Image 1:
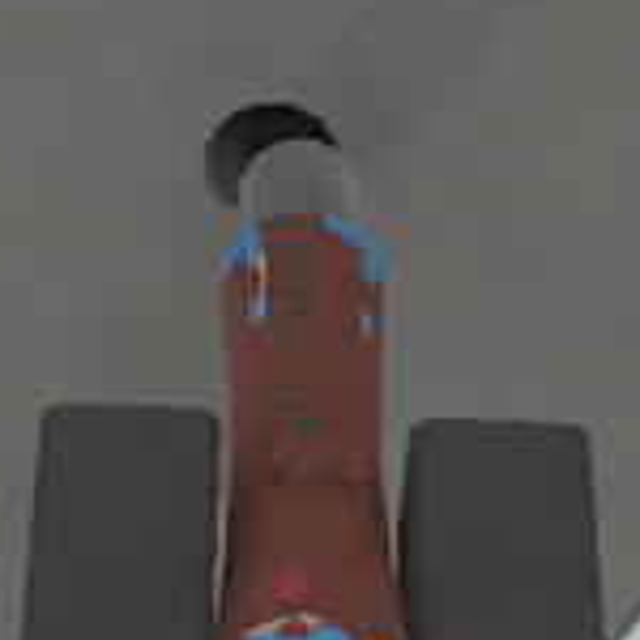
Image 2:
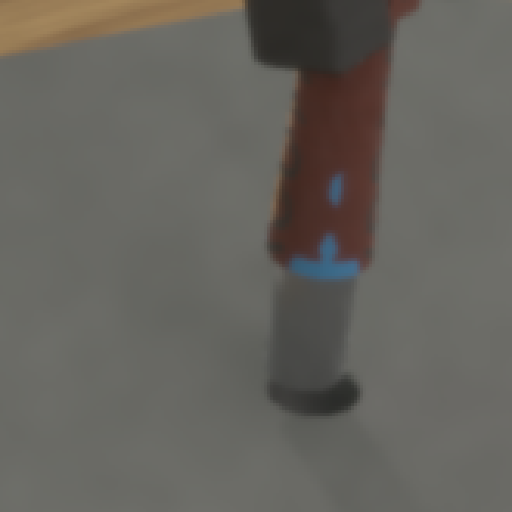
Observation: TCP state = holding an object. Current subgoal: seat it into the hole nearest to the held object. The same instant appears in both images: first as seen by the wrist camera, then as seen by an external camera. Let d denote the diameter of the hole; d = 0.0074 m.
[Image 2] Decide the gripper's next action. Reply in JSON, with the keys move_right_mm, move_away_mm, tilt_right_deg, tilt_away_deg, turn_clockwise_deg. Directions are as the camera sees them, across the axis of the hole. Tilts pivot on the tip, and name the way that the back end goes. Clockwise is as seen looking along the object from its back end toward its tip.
{"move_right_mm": 0.9, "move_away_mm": 1.2, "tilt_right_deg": -4, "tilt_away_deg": 3, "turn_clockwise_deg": 0}
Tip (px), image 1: [299, 192]
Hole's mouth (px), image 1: [272, 164]
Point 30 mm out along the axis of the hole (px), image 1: [269, 474]
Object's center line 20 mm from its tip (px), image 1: [303, 362]
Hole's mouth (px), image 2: [314, 389]
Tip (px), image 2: [303, 368]
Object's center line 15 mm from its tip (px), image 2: [324, 217]
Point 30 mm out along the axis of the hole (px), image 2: [327, 70]
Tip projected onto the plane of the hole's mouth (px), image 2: [302, 397]
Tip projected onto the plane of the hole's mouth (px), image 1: [299, 167]
